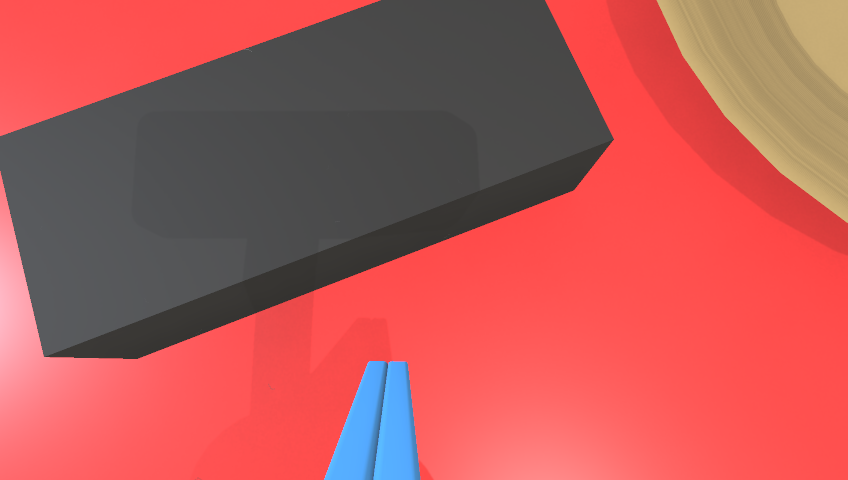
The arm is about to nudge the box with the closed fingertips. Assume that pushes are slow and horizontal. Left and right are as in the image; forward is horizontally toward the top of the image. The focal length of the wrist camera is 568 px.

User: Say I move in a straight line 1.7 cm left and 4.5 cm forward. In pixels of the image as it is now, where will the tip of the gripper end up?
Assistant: (317, 179)

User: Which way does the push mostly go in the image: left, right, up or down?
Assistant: up

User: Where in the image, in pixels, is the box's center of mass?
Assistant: (316, 167)

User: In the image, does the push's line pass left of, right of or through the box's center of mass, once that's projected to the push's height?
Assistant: Through it

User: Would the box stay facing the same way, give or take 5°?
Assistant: Yes

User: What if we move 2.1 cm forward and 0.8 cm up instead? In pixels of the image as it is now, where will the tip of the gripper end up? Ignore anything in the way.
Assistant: (387, 277)
